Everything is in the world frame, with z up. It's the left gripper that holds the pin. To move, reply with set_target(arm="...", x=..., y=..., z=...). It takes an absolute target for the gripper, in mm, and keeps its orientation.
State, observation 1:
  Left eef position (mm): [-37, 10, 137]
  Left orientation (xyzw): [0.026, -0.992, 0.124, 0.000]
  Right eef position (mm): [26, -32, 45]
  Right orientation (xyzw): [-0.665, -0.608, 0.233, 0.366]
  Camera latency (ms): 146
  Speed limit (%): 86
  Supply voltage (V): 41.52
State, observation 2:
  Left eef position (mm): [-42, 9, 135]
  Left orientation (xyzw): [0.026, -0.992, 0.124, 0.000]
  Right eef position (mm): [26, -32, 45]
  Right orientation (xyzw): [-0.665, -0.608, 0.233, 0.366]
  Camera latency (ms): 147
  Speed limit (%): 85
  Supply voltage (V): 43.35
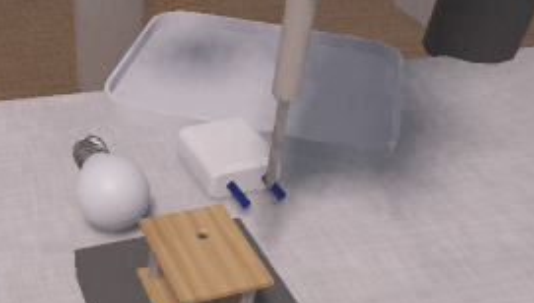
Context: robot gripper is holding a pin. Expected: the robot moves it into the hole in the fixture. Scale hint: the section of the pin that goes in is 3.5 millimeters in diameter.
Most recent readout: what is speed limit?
85%

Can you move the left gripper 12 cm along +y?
set_target(arm="left", x=-42, y=129, z=135)
